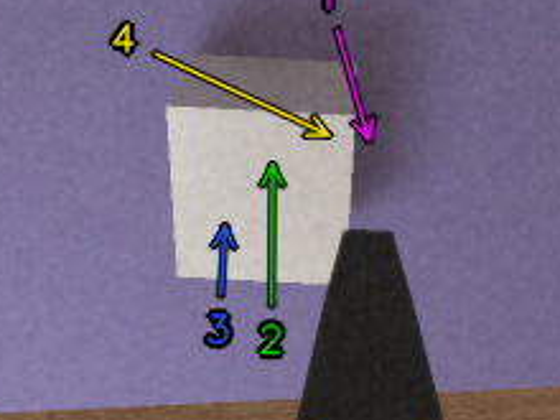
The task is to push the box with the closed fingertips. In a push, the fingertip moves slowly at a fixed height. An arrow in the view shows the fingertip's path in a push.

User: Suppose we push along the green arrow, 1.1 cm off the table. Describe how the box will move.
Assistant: It slides along with almost no turn.
